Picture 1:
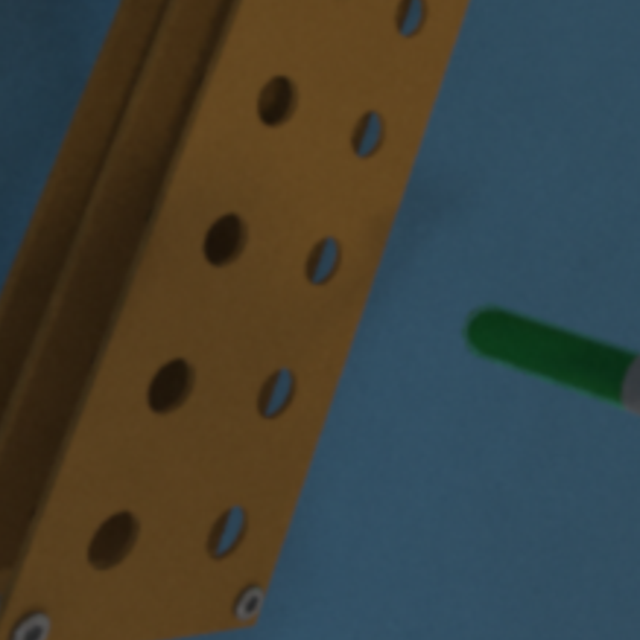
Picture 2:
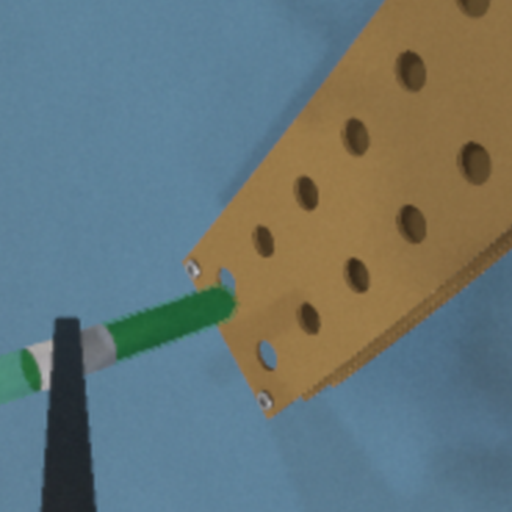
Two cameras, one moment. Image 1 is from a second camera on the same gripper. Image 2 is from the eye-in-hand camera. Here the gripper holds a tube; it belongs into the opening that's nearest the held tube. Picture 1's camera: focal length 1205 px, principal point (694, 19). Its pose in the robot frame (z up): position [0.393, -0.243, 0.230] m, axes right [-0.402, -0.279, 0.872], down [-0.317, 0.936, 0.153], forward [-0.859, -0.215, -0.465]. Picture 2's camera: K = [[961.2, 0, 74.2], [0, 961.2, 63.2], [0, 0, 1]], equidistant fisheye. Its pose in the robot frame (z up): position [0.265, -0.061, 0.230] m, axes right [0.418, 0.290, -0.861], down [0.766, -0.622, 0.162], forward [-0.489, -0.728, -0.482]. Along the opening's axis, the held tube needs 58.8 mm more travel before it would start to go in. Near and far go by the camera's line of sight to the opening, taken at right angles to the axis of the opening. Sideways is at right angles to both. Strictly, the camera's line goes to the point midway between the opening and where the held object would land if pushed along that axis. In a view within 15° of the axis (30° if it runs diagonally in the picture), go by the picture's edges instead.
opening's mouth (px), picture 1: (226, 240)
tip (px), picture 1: (468, 324)
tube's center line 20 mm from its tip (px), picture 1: (567, 358)
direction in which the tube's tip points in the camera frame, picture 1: [-0.87, -0.15, 0.46]
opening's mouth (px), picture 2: (411, 224)
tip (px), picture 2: (233, 298)
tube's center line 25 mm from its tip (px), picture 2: (137, 333)
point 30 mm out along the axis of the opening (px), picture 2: (327, 258)
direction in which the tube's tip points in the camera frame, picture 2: [0.86, -0.16, 0.48]
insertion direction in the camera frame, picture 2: [0.86, -0.16, 0.48]
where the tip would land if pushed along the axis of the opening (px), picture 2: (412, 226)
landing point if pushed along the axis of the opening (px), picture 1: (223, 240)
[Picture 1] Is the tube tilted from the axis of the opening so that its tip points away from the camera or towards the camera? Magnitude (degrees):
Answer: 0°
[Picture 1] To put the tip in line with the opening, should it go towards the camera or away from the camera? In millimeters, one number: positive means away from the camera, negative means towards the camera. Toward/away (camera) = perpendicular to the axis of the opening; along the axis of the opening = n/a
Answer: 0.6
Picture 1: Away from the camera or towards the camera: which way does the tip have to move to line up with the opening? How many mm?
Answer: 0.6 mm away
